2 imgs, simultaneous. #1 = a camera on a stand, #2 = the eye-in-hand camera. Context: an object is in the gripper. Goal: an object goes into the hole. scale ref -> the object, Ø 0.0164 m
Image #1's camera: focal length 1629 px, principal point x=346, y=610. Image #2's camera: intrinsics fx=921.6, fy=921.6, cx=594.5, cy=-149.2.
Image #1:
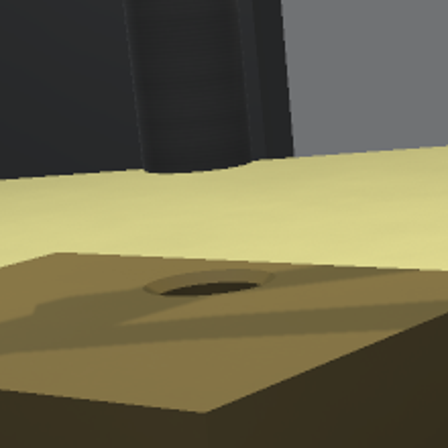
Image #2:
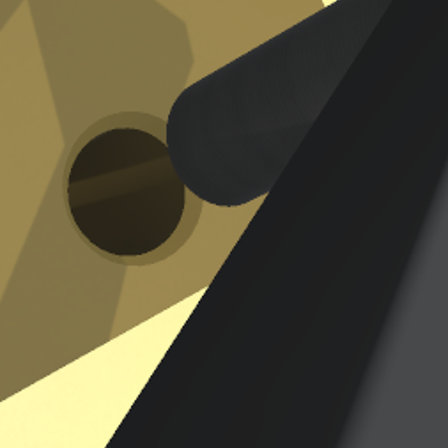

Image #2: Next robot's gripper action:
It's lined up and straight, so guide it straight in.

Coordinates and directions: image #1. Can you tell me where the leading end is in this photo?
x=198, y=165

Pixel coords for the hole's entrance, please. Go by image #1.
x=209, y=282

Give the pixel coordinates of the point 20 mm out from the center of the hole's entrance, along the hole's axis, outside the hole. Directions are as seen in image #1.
x=195, y=147

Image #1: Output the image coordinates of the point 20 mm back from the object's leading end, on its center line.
x=183, y=23

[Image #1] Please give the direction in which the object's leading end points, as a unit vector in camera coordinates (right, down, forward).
[0.08, 0.92, 0.38]

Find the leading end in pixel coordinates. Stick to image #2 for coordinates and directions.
x=224, y=140

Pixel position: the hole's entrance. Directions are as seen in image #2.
x=137, y=185

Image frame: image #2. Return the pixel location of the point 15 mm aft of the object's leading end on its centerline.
x=306, y=96

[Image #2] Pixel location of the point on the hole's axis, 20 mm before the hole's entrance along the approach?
x=238, y=131

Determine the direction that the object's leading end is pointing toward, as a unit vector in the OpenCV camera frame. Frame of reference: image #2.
[-0.81, 0.47, 0.36]

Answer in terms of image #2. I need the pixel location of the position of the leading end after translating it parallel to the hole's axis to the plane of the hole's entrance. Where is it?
x=137, y=187

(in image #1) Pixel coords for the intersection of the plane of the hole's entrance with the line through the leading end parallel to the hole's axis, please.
x=210, y=282
